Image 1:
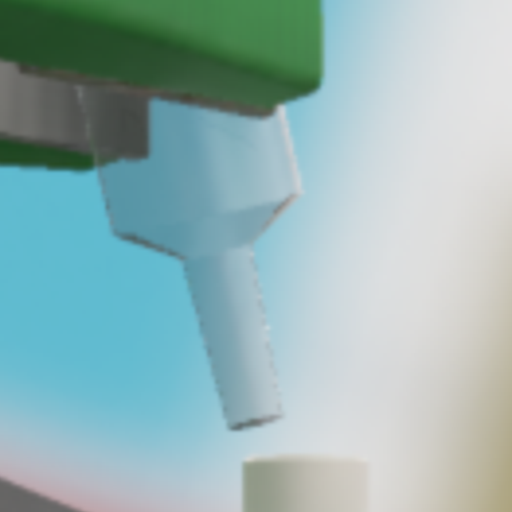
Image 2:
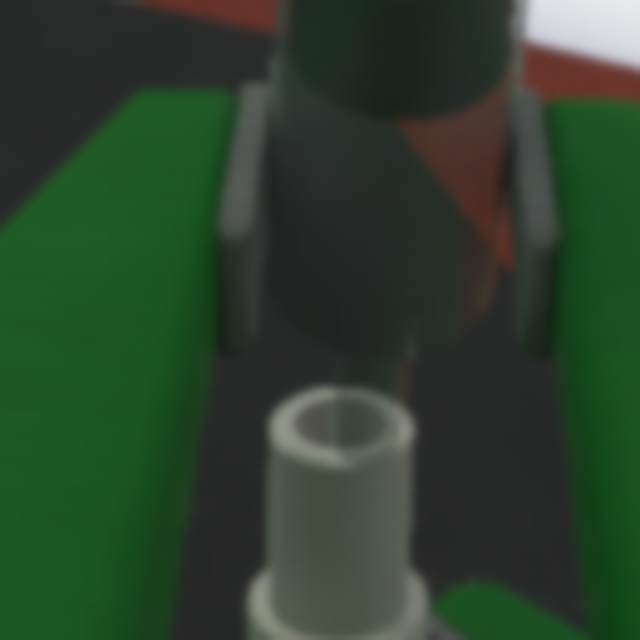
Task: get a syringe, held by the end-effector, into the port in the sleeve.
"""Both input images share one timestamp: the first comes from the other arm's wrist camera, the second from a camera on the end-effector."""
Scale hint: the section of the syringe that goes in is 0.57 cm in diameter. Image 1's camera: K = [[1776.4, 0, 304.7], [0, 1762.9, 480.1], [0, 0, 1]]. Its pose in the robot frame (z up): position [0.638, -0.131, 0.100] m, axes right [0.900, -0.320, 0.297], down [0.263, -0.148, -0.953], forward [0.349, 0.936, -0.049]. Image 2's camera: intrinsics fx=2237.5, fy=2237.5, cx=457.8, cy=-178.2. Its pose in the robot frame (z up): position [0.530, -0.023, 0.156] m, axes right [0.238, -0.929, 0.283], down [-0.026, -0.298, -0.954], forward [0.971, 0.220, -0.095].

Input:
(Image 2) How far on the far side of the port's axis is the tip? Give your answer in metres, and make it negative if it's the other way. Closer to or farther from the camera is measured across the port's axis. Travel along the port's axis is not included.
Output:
-0.0065

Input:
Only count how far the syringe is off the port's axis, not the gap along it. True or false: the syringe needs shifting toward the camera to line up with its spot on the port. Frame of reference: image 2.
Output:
False

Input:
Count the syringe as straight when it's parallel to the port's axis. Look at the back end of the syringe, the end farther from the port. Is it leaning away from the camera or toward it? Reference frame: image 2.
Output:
Toward it

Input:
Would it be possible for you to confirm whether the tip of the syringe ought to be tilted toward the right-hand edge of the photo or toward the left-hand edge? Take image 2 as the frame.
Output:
It ought to be tilted toward the right-hand edge.

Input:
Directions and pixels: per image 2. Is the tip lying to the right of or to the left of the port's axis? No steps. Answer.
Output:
right
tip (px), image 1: [255, 422]
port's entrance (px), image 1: [305, 458]
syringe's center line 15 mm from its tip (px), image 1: [213, 241]
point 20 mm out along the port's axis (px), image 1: [305, 223]
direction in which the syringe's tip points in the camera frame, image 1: [0.22, 0.96, 0.18]
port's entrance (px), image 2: [341, 422]
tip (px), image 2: [364, 440]
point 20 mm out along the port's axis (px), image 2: [345, 177]
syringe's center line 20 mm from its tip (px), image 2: [382, 241]
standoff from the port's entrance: 0.0025 m
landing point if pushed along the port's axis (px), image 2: [364, 471]
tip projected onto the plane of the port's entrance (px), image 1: [255, 453]
